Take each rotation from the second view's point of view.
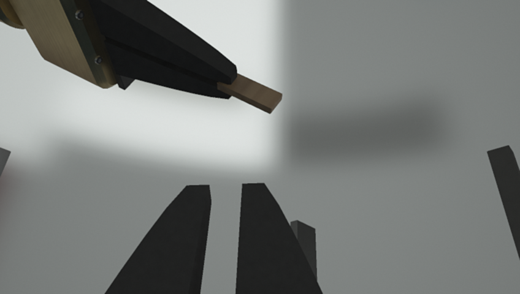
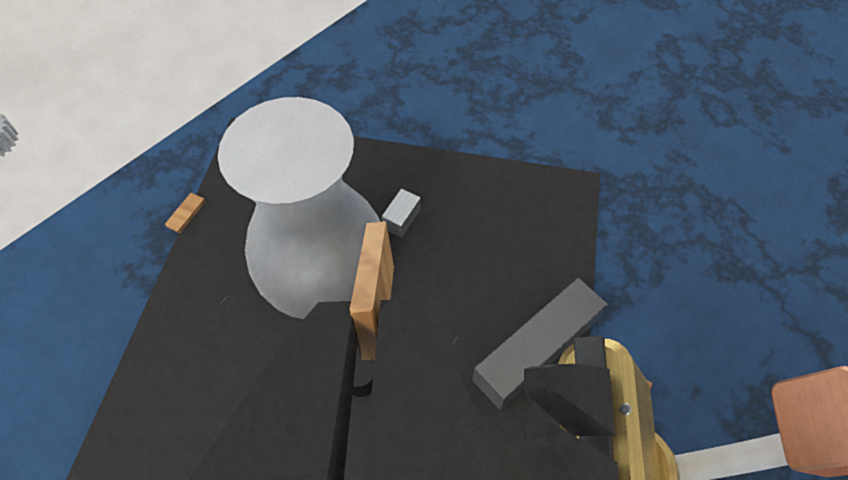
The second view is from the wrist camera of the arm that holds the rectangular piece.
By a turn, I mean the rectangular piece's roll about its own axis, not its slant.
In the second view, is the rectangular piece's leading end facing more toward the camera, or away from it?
away

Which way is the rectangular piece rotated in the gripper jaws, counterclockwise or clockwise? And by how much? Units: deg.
counterclockwise, 5°

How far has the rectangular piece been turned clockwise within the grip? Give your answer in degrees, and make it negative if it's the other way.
-5
